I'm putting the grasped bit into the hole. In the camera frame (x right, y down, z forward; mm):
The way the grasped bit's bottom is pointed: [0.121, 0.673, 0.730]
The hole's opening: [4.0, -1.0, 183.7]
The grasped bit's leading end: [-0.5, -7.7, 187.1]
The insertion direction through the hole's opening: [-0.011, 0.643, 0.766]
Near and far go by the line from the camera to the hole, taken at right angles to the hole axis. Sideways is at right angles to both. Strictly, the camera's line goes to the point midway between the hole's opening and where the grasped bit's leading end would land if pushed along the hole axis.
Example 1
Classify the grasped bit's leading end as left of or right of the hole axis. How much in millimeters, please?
Left, 5 mm
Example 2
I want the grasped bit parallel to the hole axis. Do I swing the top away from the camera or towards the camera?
Towards
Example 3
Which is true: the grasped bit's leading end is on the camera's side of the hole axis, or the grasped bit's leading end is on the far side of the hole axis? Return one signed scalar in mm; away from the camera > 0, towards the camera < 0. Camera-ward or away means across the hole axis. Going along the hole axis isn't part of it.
+7
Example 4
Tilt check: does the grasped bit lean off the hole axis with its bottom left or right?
Right
